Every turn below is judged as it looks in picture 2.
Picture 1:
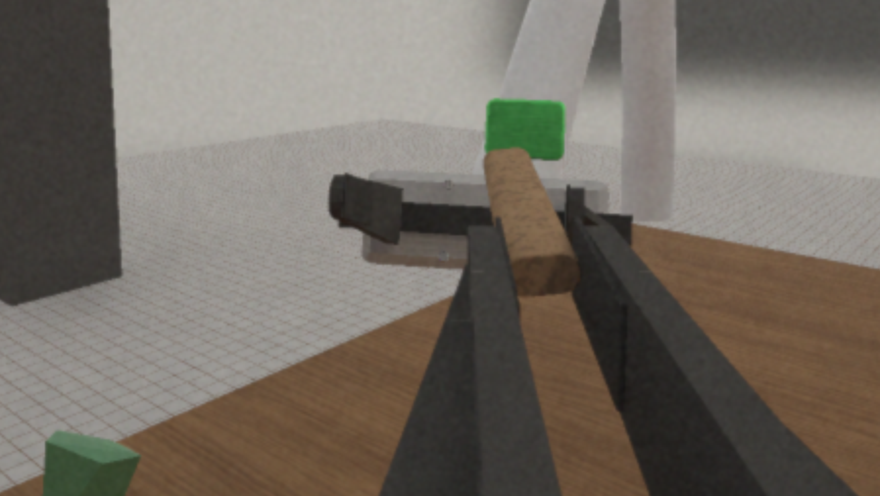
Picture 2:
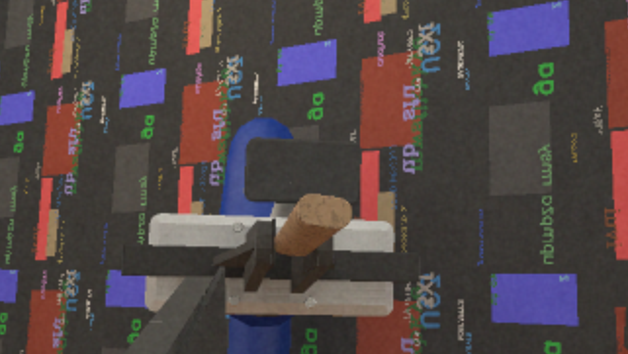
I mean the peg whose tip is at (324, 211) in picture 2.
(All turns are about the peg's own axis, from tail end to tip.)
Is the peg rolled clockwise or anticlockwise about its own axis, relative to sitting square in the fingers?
Clockwise
